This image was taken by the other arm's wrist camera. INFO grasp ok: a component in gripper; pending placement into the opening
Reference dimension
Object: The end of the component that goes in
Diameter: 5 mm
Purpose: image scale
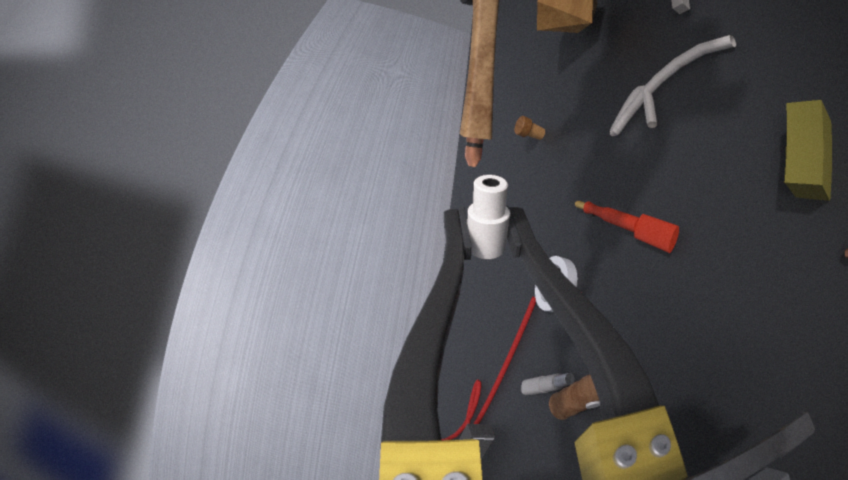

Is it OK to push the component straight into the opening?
Not yet. Swing the component's tail end 3.7° left and 17.4° toward the camera, pivoting on its tip. Shift the component 5.7 mm right and 5.3 mm toward the camera. Then slide it straight in.
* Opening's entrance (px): [491, 182]
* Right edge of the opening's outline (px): [500, 183]
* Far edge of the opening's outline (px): [491, 178]
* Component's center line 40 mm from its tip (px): [483, 32]
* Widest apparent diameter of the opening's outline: 18 px
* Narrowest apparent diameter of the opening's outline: 9 px
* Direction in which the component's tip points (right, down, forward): [-0.07, 0.92, 0.38]
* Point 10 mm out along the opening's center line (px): [492, 150]
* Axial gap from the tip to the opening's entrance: 2.4 mm
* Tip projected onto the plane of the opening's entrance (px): [472, 172]
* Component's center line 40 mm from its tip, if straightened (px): [473, 28]
